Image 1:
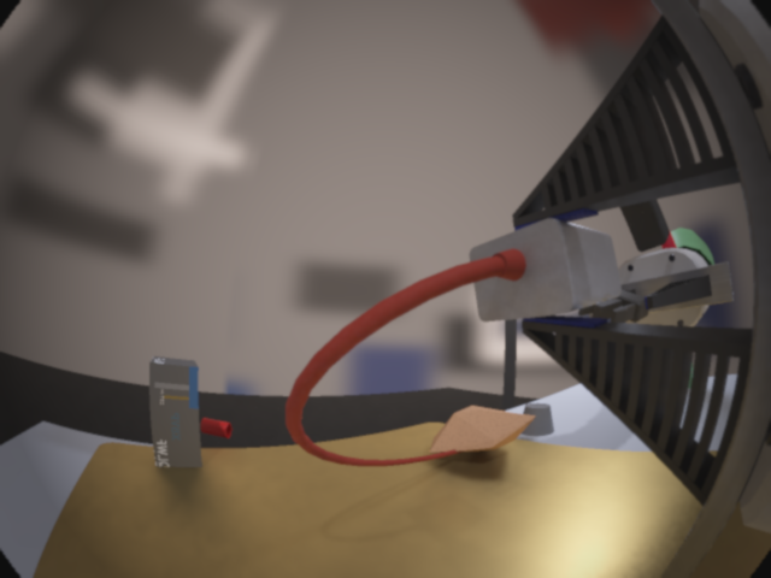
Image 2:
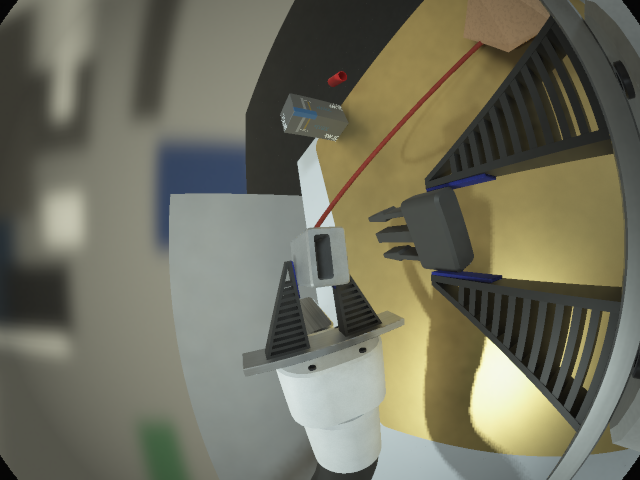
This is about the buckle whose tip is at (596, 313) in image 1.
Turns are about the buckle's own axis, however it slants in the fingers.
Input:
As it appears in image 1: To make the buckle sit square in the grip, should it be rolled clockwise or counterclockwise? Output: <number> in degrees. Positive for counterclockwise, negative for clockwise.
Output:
22

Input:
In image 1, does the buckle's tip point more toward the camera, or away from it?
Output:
Toward
